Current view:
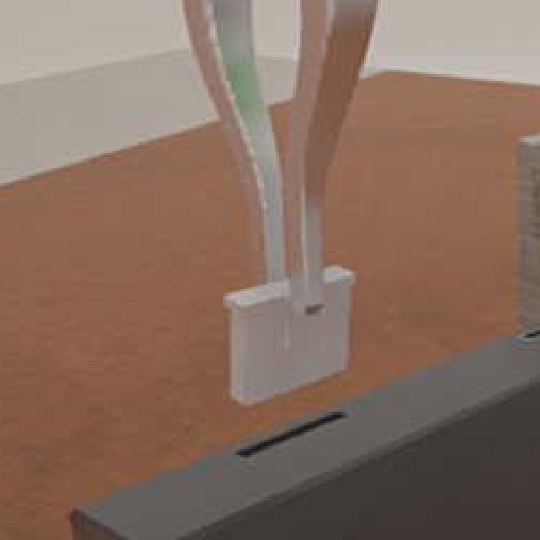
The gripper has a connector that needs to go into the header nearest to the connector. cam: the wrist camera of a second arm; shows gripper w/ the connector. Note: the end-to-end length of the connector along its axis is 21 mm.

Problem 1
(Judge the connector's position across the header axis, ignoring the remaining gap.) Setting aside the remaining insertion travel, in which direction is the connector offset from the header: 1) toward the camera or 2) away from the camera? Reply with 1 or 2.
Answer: 1
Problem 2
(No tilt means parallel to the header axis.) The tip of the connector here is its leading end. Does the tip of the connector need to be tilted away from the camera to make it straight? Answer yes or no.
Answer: no
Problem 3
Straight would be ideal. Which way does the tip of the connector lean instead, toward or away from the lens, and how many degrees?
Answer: Away from the lens, 17°
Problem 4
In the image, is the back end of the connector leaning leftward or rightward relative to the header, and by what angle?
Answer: Rightward, 12°
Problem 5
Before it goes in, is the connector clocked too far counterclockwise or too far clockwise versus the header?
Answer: counterclockwise
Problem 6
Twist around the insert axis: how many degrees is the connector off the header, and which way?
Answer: 6°, counterclockwise
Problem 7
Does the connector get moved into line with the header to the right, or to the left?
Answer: left
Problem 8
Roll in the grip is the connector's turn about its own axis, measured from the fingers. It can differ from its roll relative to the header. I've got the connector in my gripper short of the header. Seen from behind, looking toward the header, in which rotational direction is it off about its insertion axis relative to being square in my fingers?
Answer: Counter-clockwise
